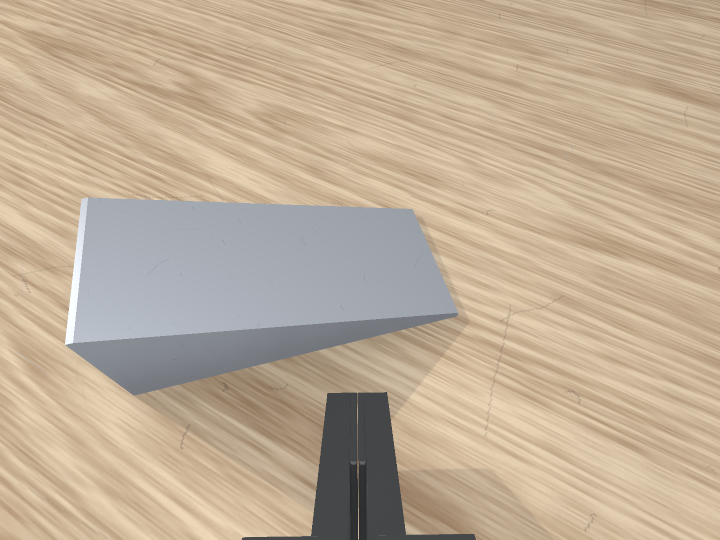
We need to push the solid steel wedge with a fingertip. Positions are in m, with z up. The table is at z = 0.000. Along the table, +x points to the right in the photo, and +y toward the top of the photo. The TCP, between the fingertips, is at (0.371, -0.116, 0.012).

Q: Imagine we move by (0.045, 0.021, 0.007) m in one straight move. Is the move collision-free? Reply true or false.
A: true

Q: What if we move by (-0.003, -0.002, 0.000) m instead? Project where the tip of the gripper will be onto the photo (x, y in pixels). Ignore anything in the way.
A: (347, 434)
